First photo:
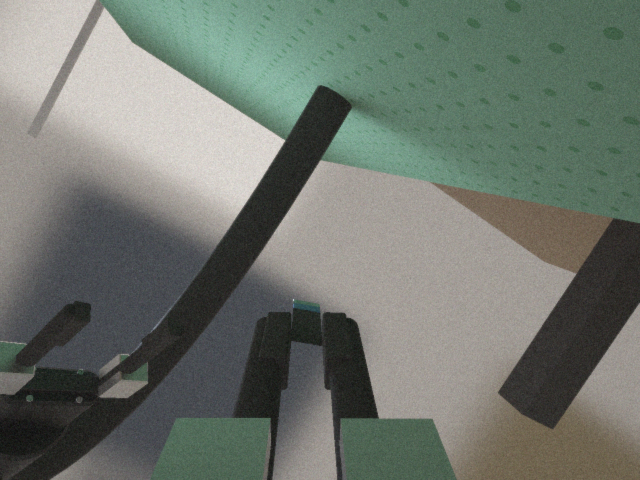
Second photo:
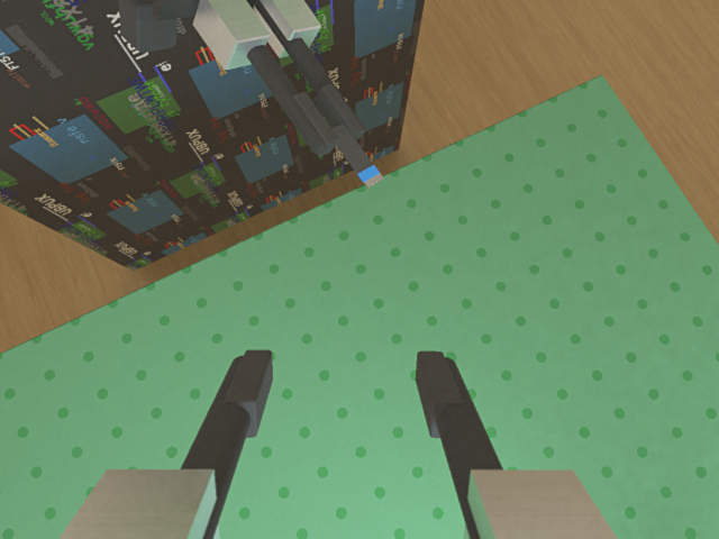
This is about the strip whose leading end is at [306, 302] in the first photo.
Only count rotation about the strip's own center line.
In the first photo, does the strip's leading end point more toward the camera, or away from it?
away

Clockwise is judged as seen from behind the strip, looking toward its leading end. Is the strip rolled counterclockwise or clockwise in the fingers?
clockwise

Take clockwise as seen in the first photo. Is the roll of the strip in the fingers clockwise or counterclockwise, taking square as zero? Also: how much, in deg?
clockwise, 11°

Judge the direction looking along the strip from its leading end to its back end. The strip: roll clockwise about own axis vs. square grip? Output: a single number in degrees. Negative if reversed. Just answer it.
-11

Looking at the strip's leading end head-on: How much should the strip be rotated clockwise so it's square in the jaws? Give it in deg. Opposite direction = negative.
+11
